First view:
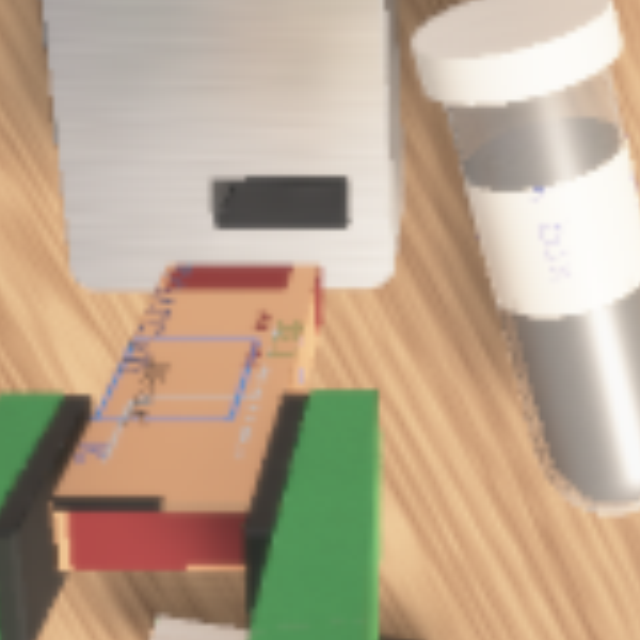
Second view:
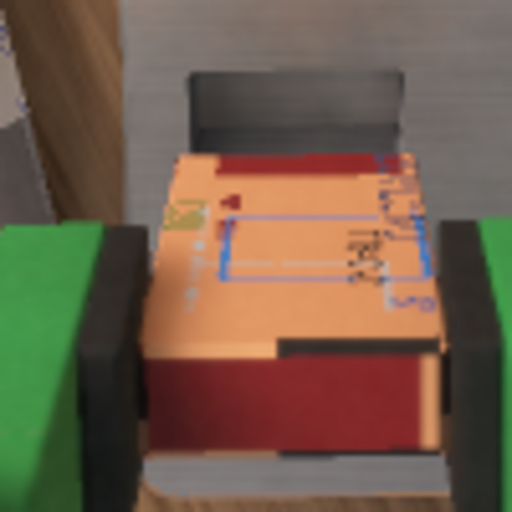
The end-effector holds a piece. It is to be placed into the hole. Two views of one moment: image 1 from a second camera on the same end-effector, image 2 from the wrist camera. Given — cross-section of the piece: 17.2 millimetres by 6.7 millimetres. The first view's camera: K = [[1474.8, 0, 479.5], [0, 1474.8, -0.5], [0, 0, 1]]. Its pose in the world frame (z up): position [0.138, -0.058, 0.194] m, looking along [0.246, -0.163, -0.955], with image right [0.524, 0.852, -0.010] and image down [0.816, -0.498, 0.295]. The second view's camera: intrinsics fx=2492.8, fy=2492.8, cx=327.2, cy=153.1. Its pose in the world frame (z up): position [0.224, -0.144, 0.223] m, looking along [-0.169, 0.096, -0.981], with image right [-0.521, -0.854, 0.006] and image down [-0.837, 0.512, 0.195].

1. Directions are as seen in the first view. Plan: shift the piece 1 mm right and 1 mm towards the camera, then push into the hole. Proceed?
No. That move goes the wrong way. Move the piece 1 mm right and 1 mm away from the camera. Then guide it straight in.
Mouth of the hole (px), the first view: (280,203)
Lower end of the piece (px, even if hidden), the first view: (246,289)
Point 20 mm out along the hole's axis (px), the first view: (256,277)
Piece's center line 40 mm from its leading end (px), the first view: (169,499)
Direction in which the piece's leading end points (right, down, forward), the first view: [0.01, -0.26, 0.97]
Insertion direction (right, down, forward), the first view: [0.01, -0.30, 0.96]
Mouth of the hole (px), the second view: (296,114)
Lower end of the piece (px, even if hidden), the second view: (296,197)
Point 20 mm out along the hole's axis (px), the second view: (295,161)
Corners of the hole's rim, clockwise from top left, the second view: (187,71), (404,68), (405,156), (189,159)
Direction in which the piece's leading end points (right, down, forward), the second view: [-0.01, -0.23, 0.97]
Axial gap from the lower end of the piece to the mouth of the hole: 26 mm
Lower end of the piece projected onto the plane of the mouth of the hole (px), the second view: (298,131)
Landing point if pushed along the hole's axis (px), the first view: (278,192)
